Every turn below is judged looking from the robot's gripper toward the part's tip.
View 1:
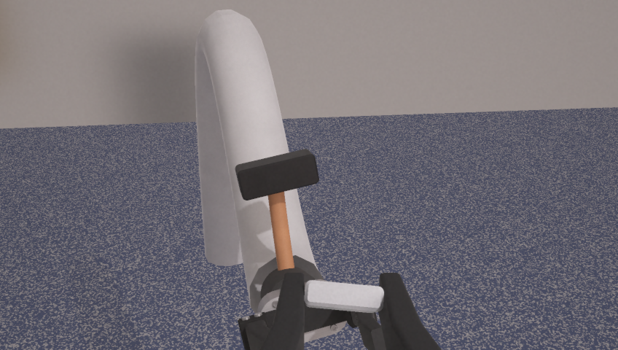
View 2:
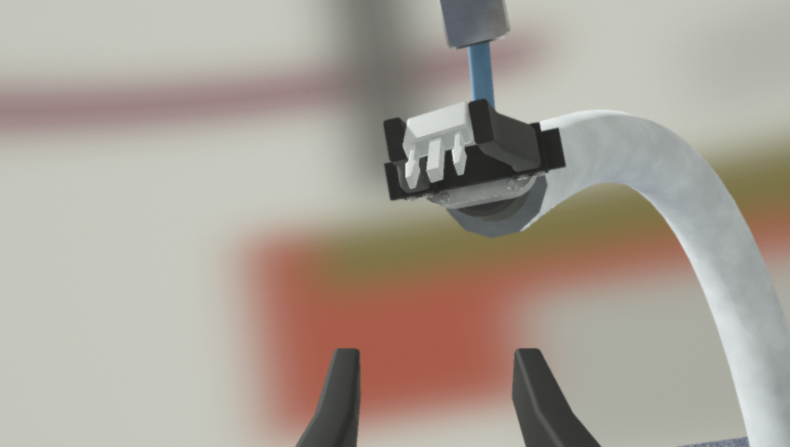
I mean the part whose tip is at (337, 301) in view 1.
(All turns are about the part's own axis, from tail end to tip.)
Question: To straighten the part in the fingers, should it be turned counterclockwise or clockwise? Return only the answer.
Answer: counterclockwise
